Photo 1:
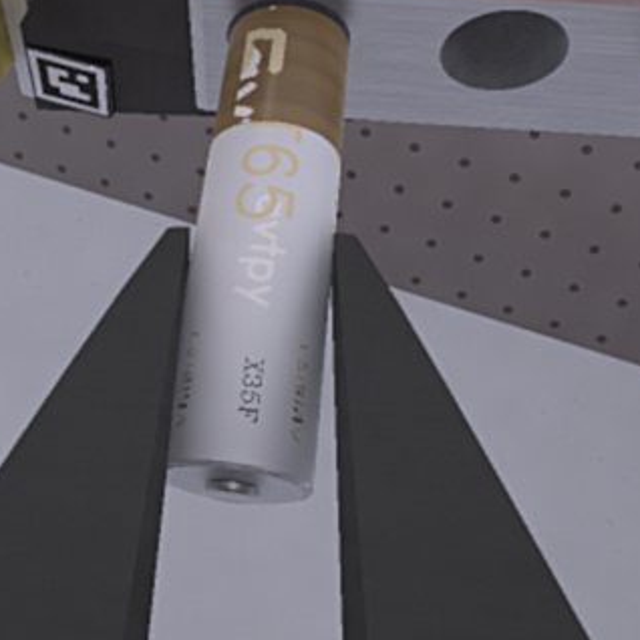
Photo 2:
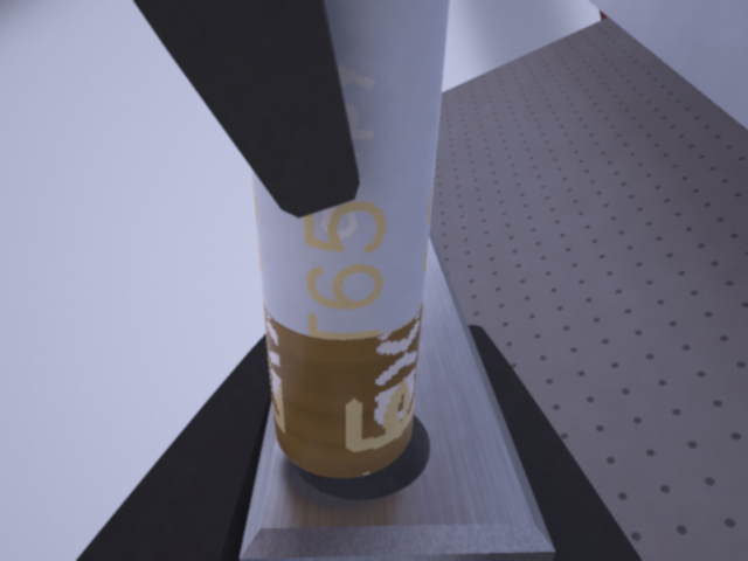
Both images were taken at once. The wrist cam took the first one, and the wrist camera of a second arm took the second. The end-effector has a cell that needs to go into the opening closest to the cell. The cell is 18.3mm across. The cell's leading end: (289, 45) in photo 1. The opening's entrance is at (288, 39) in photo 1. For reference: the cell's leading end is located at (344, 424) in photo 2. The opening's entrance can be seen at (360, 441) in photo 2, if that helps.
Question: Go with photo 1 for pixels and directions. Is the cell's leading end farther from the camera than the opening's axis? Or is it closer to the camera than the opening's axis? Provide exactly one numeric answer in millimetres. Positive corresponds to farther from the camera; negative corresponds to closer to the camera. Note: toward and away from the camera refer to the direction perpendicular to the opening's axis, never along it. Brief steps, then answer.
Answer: Photo 1: leading end at (289, 45), opening at (288, 39)
Photo 2: leading end at (344, 424), opening at (360, 441)
Let g be the gap along the axis, d the offset away from photo 1's camera, and s the offset to the right in photo 1
s ≈ 0.2 mm
In photo 1 it looks 0.9 mm out along the axis: 0.76 g + 0.65 d = 0.9
In photo 2 it looks -2.2 mm across the axis (right is positive): 1.0 d - 0.03 s = -2.2
Solving: g = 3.1 mm, d = -2.2 mm
=> -2.2
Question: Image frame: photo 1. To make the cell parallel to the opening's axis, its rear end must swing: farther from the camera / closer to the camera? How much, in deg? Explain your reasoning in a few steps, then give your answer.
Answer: If it were straight, the cell would be seen about 50° from end-on
It's seen about 50° from end-on
Its rear end leans 50 - 50 = 0°
=> 0°
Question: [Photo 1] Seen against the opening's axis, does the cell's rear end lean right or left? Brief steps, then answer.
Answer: Leading end at (289, 45)
50 mm back along its center line: (249, 359)
If it were straight, that would be at (270, 361)
The difference has a component of 21.9 px left
At about 8.2 px/mm, that's 21.9 / 8.2 = 2.7 mm
Its rear end leans asin(2.7 / 50) = 3° that way, so its leading end points right
=> Left
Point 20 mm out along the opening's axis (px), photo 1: (281, 146)
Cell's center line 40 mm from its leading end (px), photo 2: (343, 121)
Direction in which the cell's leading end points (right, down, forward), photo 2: [-0.03, 0.87, 0.50]
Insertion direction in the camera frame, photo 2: [-0.02, 0.89, 0.45]
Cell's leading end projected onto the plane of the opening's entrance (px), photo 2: (344, 440)
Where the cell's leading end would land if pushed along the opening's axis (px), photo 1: (290, 30)
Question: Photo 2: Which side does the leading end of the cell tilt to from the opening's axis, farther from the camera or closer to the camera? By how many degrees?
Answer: Farther, 3°
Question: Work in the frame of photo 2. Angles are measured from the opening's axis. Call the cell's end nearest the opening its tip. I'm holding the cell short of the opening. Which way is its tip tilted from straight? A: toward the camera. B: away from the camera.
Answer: B
